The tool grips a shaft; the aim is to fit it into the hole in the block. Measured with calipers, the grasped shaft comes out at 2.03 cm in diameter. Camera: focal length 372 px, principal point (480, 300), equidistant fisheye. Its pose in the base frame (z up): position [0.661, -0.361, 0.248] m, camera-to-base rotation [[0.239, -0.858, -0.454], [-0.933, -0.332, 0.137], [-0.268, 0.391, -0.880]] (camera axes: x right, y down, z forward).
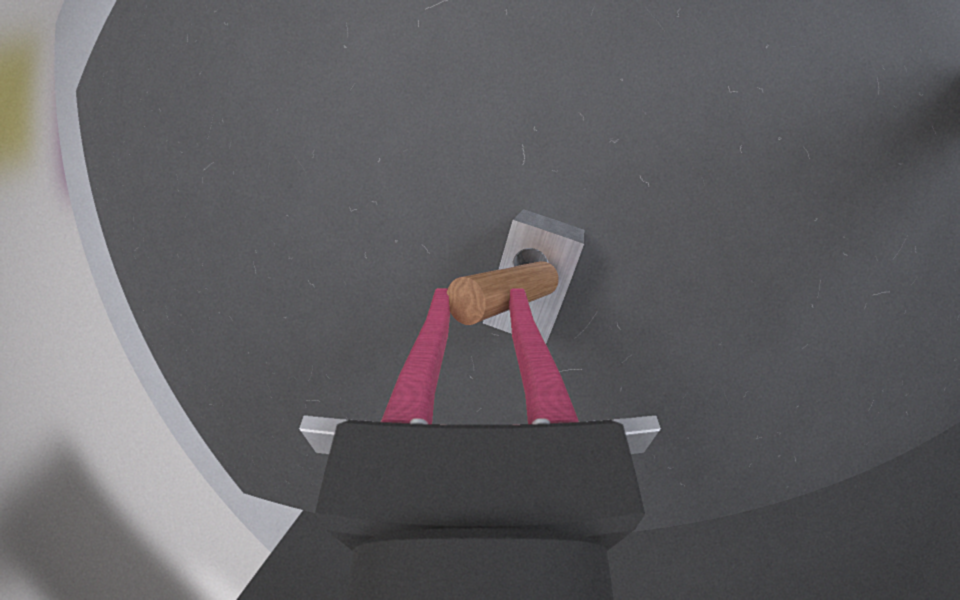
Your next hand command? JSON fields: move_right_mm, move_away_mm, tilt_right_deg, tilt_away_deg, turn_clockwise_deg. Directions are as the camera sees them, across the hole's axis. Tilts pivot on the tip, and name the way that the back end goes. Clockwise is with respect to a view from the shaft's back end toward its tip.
{"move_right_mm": -9.6, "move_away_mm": -2.8, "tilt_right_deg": 21, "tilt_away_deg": 4, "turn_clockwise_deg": 0}

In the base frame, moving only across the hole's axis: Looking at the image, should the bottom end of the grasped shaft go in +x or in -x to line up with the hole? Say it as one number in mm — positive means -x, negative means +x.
-3.3

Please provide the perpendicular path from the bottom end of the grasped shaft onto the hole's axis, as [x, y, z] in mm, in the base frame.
[3.3, 9.4, 0.0]

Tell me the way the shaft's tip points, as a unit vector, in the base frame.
[-0.08, -0.36, -0.93]

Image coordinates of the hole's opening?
(530, 265)

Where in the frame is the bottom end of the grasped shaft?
(542, 278)

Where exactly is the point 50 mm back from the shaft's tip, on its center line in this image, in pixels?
(498, 291)

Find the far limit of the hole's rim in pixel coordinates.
(524, 280)

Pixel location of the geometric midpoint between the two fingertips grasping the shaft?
(480, 298)

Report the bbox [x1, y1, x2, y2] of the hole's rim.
[513, 249, 547, 281]

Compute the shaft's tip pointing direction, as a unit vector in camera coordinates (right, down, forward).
[0.57, -0.17, 0.81]

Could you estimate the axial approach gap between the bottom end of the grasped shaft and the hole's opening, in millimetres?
4.8 mm

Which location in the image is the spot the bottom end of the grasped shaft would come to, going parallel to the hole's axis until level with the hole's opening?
(543, 275)
